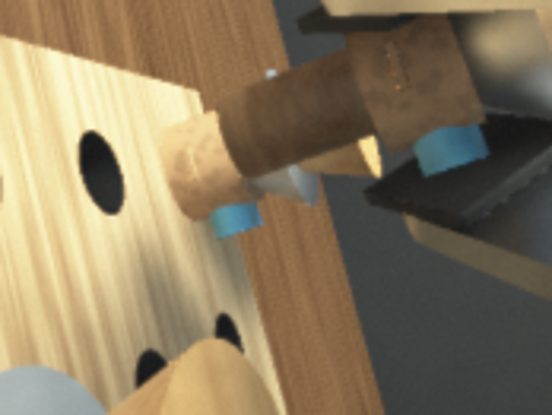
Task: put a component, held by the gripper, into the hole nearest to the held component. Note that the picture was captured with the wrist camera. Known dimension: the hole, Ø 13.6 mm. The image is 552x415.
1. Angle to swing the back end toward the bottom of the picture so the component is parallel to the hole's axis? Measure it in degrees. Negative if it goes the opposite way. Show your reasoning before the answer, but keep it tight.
Tip at x=235, y=138
30 mm back along its center line: x=438, y=62
If it were straight, that would be at x=440, y=69
The difference has a component of 6.8 px toward the top of the picture
At about 7.49 px/mm, that's 6.8 / 7.49 = 0.9 mm
Its back end leans asin(0.9 / 30) = 2° that way, so its tip points toward the bottom of the picture
Final answer: 2
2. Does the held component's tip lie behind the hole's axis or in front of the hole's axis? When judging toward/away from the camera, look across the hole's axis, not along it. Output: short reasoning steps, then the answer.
Tip at x=235, y=138, hole at x=102, y=172
Gap along the axis ≈ 23.1 mm
Pushed straight in, it lands at x=89, y=186
Its miss has a component of 16.5 px toward the viewer
Scale that way ≈ 3.15 px/mm
Offset = 16.5 / 3.15 = 5.2 mm
Final answer: In front
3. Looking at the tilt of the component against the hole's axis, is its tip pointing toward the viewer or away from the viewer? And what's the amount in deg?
0°
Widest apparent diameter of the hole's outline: 89 px
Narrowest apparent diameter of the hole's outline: 41 px
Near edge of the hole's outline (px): x=81, y=179
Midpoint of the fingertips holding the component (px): x=396, y=75
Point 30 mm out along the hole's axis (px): x=285, y=110
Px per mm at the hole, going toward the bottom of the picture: 6.6
